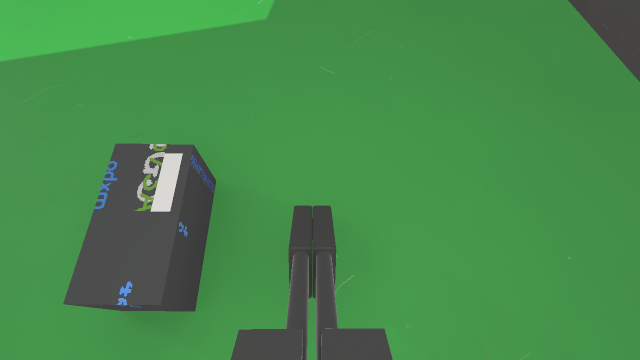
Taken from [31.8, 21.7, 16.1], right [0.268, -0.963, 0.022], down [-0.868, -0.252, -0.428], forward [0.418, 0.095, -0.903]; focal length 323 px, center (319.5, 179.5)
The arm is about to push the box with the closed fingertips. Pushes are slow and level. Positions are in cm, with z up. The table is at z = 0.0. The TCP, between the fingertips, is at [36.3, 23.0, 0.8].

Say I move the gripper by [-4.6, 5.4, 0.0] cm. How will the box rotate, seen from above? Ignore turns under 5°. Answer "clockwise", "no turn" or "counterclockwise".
clockwise
